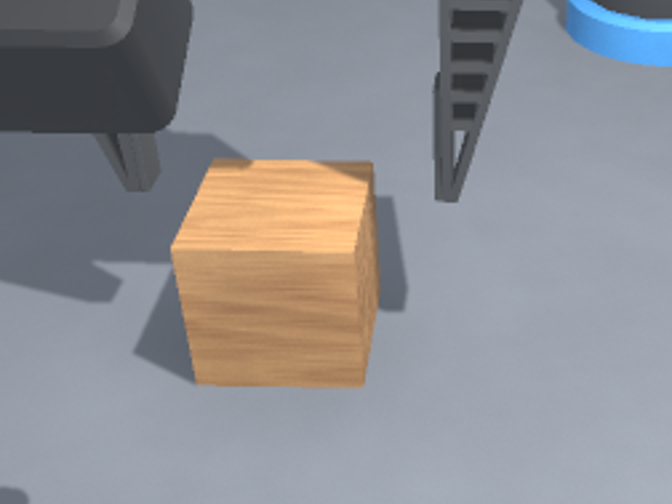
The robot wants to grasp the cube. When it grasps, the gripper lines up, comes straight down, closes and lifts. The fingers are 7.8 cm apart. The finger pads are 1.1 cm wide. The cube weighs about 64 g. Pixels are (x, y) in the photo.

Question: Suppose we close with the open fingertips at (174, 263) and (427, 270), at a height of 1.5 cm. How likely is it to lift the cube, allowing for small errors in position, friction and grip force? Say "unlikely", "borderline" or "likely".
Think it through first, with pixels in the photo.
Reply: Way in: clear.
The fingers overlap it by 3.2 cm from their tips.
Width at the pads: 4.6 cm
Once gripped, the pads press on it head-on.
Weight: about 64 g
Center of mass: (287, 271), 1.4 cm horizontally from the middle of where it's gripped
The pads can hold that.
Answer: likely
